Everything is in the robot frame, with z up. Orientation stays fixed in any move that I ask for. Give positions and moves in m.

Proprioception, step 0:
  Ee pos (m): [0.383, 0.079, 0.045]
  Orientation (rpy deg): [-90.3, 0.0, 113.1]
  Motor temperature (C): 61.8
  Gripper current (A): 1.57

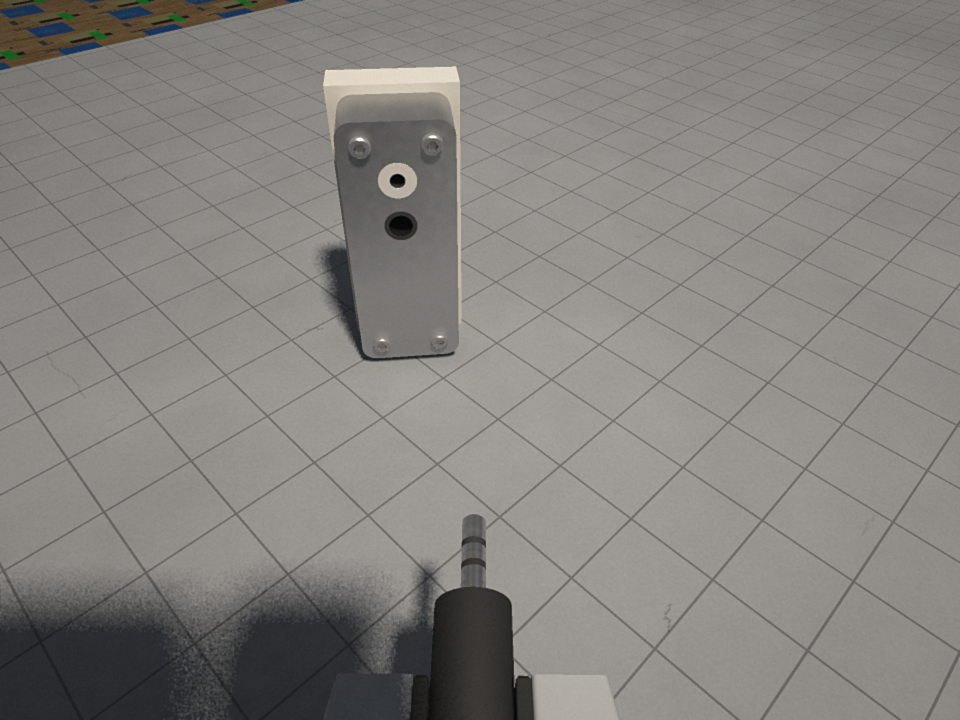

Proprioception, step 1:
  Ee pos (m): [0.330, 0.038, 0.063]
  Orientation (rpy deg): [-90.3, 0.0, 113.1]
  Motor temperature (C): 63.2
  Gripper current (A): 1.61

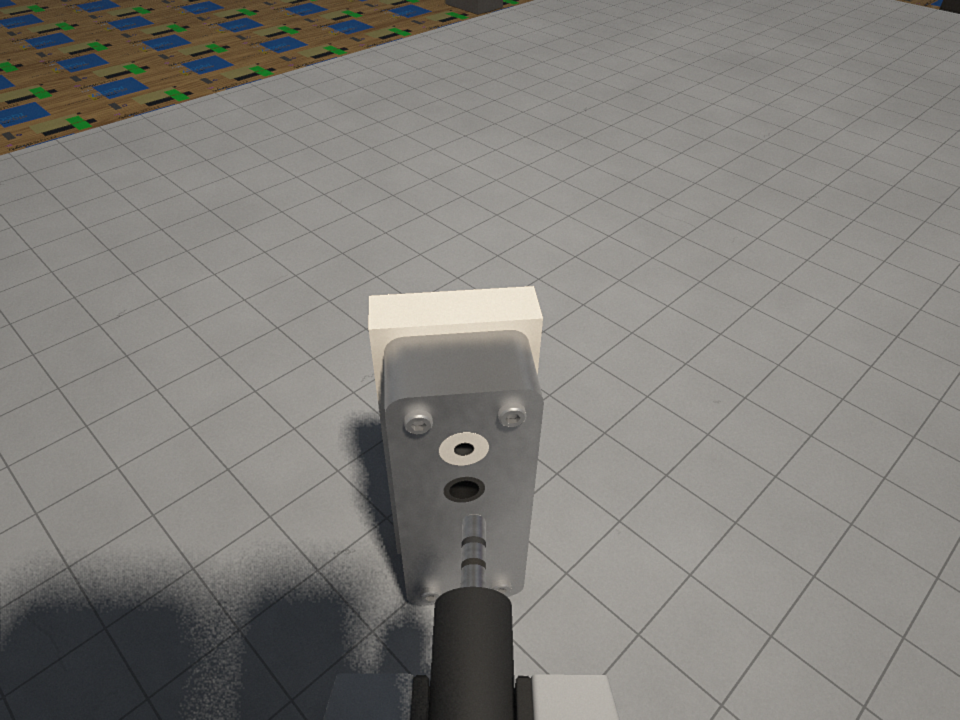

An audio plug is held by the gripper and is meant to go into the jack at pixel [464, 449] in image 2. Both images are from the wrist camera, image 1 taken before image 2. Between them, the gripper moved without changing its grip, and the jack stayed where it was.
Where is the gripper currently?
[0.330, 0.038, 0.063]
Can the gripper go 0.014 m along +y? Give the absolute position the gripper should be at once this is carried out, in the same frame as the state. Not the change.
[0.330, 0.052, 0.063]
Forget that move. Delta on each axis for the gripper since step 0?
[-0.053, -0.041, 0.018]
